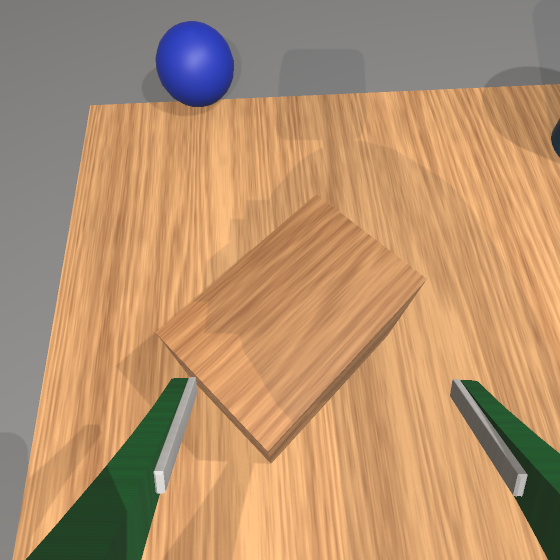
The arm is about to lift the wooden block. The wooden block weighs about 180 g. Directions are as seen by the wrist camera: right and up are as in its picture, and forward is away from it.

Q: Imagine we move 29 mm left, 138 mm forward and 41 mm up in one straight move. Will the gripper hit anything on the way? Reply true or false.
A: true

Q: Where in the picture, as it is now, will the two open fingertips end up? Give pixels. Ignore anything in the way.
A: (190, 247) and (296, 248)

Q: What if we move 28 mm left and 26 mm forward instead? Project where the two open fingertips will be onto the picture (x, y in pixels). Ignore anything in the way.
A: (117, 362) and (317, 364)

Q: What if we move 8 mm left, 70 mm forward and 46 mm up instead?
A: (209, 221) and (357, 222)

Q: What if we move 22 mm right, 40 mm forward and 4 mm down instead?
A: (289, 367) and (470, 368)

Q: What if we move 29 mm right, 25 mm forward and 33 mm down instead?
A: (316, 481) and (518, 483)

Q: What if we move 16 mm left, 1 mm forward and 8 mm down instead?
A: (126, 419) and (378, 421)
